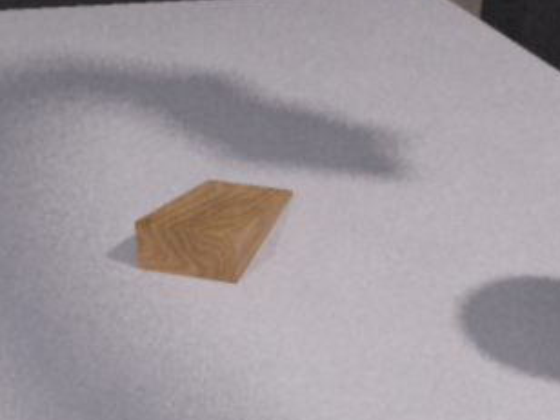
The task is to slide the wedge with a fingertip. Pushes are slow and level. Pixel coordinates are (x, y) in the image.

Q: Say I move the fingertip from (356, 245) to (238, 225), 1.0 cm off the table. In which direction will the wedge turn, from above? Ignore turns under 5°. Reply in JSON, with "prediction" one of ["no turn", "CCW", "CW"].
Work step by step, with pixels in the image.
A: In the image, it goes mostly left.
The center of mass is at (212, 225).
The push's line passes through the center of mass.
Pushing left, through the center of mass, slides it with almost no turn.
Answer: {"prediction": "no turn"}
